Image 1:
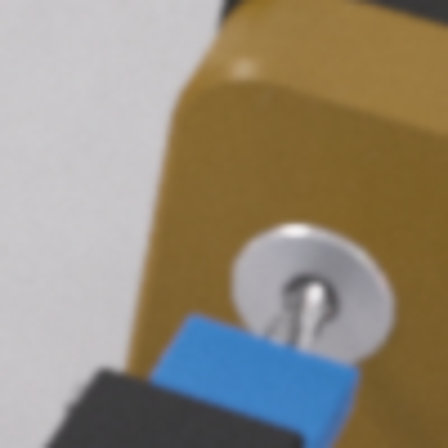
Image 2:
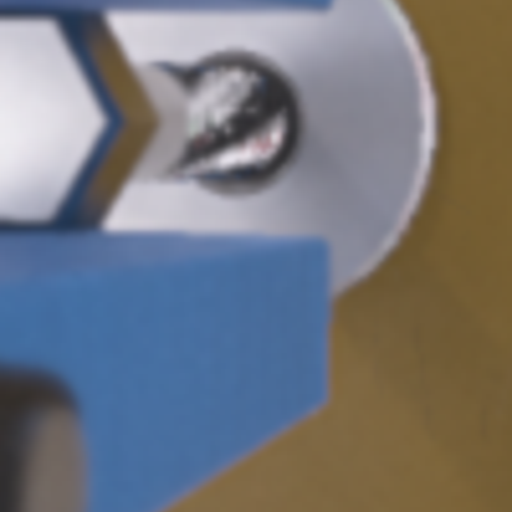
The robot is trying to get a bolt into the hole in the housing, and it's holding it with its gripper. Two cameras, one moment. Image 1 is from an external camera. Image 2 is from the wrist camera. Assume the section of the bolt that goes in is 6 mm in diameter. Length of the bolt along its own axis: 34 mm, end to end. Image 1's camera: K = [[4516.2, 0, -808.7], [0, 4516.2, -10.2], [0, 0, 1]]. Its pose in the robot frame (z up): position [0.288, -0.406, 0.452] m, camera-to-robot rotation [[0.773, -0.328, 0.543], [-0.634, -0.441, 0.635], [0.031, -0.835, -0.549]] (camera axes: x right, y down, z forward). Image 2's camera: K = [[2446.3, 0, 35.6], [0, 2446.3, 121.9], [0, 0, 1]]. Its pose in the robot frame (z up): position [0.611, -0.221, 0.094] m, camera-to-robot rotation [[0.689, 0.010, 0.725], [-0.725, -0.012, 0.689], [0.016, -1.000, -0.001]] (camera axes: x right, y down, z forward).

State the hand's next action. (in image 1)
It's lined up and straight, so push it straight in.
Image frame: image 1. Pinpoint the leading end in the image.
[310, 300]
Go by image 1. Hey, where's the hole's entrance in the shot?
[310, 300]
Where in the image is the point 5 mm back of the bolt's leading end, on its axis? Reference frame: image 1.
[299, 320]
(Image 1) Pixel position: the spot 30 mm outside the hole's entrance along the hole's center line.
[241, 422]
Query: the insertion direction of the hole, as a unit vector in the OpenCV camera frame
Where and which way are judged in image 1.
[0.48, -0.47, 0.74]
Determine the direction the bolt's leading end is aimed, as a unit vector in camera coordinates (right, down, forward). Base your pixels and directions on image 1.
[0.48, -0.47, 0.74]
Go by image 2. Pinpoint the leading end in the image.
[233, 123]
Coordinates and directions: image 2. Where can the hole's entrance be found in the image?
[234, 123]
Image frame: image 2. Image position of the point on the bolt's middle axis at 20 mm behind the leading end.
[109, 121]
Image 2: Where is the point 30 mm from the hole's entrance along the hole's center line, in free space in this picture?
[31, 119]
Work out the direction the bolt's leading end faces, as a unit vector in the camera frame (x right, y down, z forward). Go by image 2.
[0.36, 0.00, 0.93]
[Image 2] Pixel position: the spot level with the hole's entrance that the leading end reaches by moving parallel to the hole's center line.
[234, 123]
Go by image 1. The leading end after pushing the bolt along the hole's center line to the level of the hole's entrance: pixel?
[310, 300]
